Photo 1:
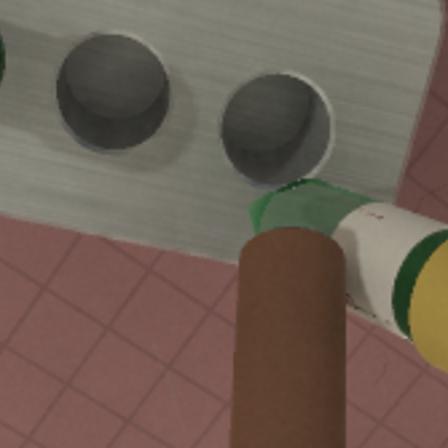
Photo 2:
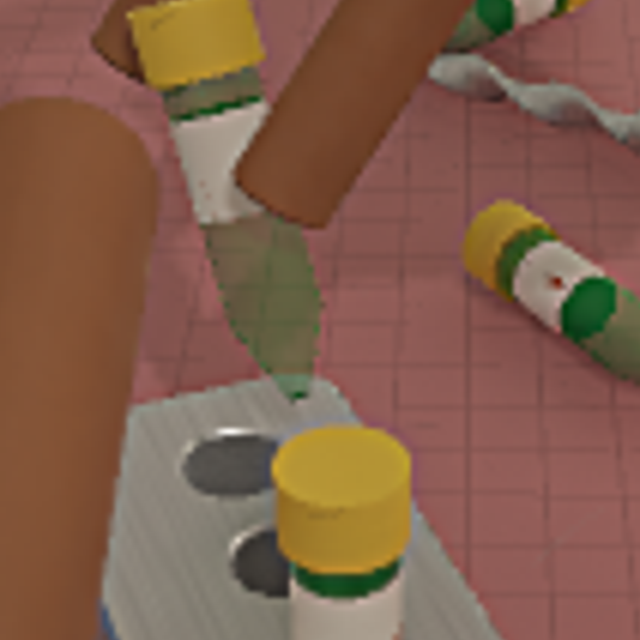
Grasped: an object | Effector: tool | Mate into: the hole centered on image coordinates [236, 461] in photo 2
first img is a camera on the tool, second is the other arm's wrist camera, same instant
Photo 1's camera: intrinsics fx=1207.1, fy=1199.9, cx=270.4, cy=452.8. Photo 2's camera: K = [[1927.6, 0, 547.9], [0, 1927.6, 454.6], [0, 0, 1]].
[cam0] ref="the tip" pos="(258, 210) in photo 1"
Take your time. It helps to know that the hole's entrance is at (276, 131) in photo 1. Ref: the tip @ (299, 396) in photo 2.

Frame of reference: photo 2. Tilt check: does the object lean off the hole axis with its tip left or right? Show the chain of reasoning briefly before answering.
Tip at (299, 396)
30 mm back along its center line: (232, 161)
If it were straight, that would be at (288, 182)
The difference has a component of 54.1 px left
At about 8.6 px/mm, that's 54.1 / 8.6 = 6.3 mm
Its back end leans asin(6.3 / 30) = 12° that way, so its tip points right
So: Right
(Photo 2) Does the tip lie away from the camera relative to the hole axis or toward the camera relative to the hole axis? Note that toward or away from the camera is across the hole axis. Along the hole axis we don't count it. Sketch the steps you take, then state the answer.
Photo 2: tip at (299, 396), hole at (236, 461)
Photo 1: tip at (258, 210), hole at (276, 131)
Let g be the gap along the axis, d the offset away from photo 2's camera, and s the offset to the right in photo 2
s ≈ 8.3 mm
In photo 2 it looks 7.5 mm out along the axis: 0.8 g + 0.59 d - 0.01 s = 7.5
In photo 1 it looks 6.9 mm out along the axis: 0.21 g + 0.84 d + 0.49 s = 6.9
Solving: g = 8.6 mm, d = 1.2 mm
So: Away
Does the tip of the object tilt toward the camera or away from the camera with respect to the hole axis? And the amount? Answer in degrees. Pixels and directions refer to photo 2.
21° toward
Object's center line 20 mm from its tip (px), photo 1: (349, 249)
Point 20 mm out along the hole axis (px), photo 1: (296, 166)
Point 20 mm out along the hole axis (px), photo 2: (226, 327)
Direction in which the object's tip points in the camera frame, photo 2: [0.23, 0.93, 0.30]
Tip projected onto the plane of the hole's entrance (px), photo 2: (302, 452)
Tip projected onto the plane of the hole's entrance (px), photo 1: (252, 193)
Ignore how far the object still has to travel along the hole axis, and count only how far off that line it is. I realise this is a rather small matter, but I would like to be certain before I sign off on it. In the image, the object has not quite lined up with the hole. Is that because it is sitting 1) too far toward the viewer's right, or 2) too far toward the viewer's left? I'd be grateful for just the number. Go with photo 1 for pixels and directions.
2
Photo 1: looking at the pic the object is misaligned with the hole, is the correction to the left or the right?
to the right
